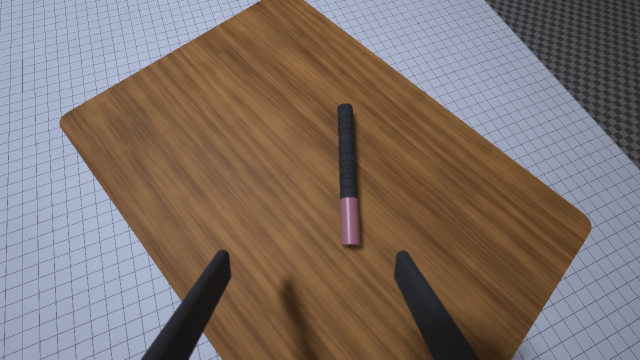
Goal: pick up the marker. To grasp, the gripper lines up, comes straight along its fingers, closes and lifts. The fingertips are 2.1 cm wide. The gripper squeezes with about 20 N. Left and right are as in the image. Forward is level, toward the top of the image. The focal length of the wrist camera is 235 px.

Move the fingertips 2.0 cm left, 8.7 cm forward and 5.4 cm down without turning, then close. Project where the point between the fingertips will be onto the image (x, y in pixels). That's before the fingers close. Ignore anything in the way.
(292, 166)

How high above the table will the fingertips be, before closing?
1.2 cm

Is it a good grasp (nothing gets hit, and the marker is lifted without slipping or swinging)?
No
